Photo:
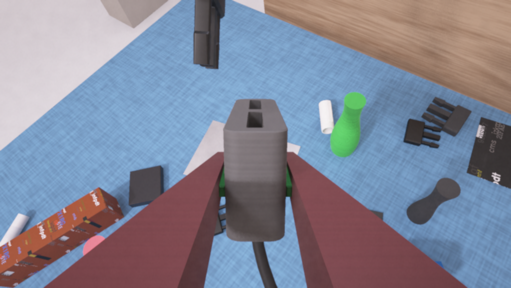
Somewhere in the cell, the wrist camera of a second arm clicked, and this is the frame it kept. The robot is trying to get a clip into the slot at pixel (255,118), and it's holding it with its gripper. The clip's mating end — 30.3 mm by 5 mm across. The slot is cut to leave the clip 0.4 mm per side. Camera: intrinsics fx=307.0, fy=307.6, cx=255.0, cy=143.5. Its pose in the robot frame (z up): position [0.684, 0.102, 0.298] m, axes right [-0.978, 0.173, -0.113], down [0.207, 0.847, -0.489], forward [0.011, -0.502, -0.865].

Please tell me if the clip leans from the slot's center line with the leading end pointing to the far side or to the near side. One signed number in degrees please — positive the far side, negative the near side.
-5
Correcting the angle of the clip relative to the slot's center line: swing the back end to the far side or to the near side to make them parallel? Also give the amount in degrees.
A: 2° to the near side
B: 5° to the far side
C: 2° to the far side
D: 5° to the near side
D
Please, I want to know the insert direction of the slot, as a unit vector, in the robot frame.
[0.20, 0.68, -0.71]
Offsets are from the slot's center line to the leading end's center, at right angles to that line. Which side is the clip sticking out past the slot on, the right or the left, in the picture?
left
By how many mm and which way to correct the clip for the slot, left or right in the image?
17.2 mm right
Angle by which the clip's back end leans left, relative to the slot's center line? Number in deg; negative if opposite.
-4
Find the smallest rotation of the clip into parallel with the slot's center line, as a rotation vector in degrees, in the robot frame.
[-5, 3, 2]
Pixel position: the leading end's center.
(207, 66)
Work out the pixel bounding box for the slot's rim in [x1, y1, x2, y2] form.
[246, 111, 263, 127]
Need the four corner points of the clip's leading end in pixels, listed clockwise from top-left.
(193, 63), (208, 64), (218, 69), (206, 68)
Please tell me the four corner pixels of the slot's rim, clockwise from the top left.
(248, 111), (261, 111), (263, 127), (246, 127)
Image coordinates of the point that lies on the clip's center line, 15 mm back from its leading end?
(208, 22)
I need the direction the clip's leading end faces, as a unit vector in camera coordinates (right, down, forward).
[-0.06, 0.98, 0.18]
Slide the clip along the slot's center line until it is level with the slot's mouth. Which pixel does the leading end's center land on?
(209, 119)
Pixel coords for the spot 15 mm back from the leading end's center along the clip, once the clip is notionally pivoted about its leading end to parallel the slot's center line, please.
(205, 22)
